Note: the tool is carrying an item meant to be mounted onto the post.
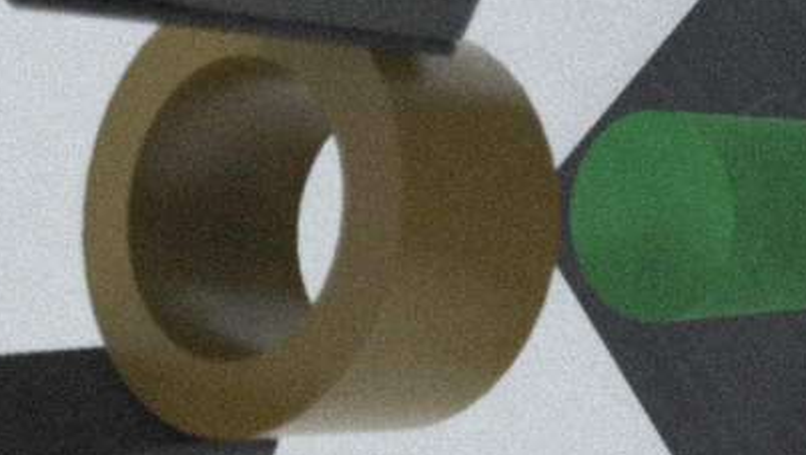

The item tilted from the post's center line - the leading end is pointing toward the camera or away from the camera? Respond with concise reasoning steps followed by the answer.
If it were straight, the item would be seen about 49° from end-on
It's seen about 41° from end-on
Its back end leans 49 - 41 = 8° toward the camera, so its leading end points away from the camera
Answer: Away

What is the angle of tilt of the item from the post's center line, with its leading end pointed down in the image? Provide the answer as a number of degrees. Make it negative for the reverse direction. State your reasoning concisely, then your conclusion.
Leading end at (396, 227)
10 mm back along its center line: (297, 215)
If it were straight, that would be at (283, 229)
The difference has a component of 13.5 px up in the image
At about 14.95 px/mm, that's 13.5 / 14.95 = 0.9 mm
Its back end leans asin(0.9 / 10) = 5° that way, so its leading end points down in the image
Answer: 5

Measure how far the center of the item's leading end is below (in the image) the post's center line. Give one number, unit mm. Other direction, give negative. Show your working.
Leading end at (396, 227), post at (648, 216)
Gap along the axis ≈ 25.6 mm
Pushed straight on, it lands at (628, 223)
Its miss has a component of 6.2 px down in the image
Scale that way ≈ 11.99 px/mm
Offset = 6.2 / 11.99 = 0.5 mm
Answer: 0.5

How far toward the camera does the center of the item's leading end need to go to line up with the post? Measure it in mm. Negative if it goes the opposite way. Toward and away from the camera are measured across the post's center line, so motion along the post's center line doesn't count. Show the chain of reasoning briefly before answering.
Leading end at (396, 227), post at (648, 216)
Gap along the axis ≈ 25.6 mm
Pushed straight on, it lands at (628, 223)
Its miss has a component of 19.8 px away from the camera
Scale that way ≈ 9.19 px/mm
Offset = 19.8 / 9.19 = 2.2 mm
Answer: 2.2
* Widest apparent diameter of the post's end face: 211 px
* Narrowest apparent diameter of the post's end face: 163 px
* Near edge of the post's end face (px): (733, 214)
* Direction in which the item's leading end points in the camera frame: [0.59, 0.09, 0.80]
